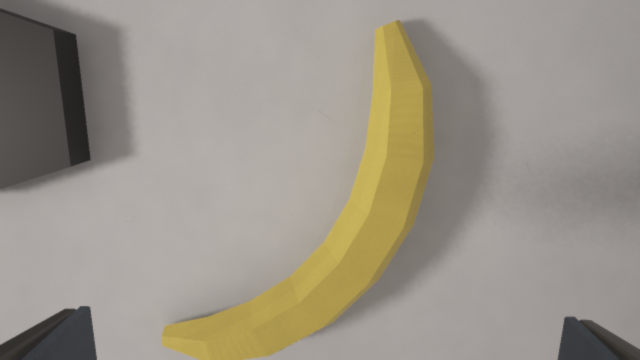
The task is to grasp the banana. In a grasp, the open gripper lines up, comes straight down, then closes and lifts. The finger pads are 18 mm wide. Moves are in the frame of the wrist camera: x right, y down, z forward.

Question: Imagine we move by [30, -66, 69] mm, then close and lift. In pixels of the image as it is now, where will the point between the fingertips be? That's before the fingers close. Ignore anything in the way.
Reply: [398, 108]

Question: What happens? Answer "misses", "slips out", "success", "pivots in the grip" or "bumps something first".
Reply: success
